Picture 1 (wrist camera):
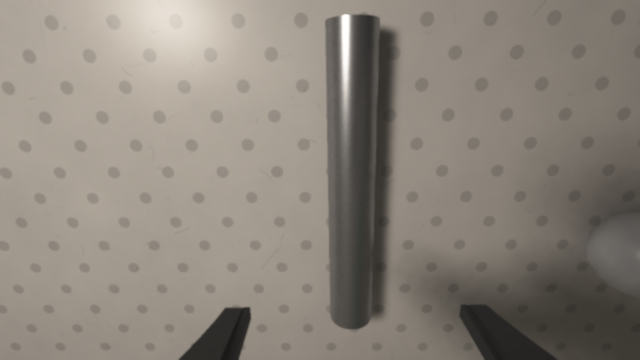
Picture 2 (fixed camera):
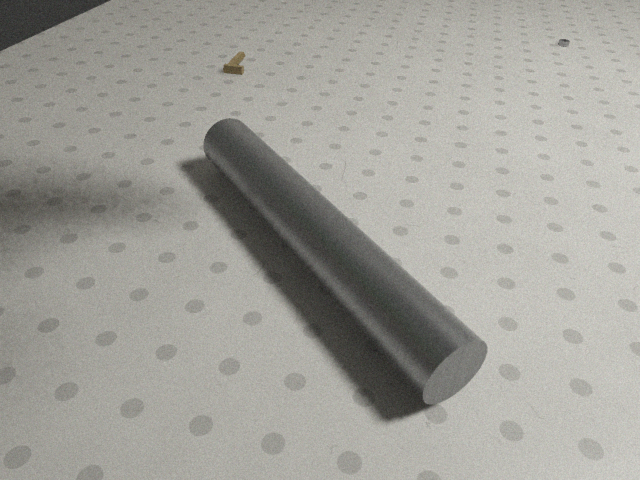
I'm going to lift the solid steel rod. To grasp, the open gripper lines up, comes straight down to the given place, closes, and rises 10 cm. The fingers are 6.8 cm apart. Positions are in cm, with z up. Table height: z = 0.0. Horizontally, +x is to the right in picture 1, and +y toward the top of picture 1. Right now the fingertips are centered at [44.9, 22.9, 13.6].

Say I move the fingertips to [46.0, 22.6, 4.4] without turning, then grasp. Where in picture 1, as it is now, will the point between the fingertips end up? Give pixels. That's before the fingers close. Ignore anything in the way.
[358, 210]

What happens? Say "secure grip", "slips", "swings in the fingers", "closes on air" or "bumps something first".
closes on air

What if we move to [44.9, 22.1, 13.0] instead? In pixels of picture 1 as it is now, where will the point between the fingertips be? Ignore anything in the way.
[352, 318]

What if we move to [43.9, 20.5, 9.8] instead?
[323, 297]
